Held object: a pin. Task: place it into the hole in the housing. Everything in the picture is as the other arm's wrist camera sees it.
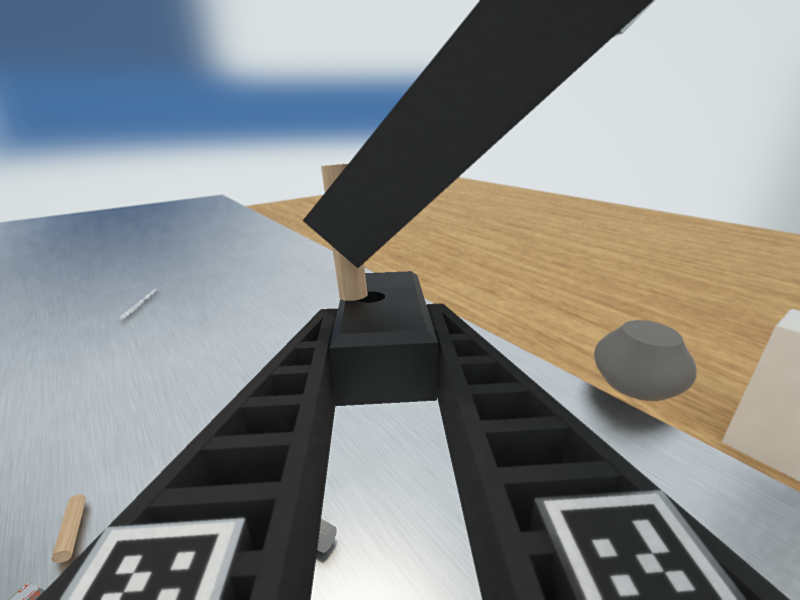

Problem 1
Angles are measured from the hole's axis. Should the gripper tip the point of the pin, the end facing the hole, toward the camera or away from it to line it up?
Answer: Away from it

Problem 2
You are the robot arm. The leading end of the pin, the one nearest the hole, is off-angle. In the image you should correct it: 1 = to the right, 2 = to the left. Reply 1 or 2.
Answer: 2

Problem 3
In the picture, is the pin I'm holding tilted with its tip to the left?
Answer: No

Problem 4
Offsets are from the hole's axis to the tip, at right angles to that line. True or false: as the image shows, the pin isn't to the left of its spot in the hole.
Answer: False

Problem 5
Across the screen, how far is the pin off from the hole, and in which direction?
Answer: 4.5 mm to the left
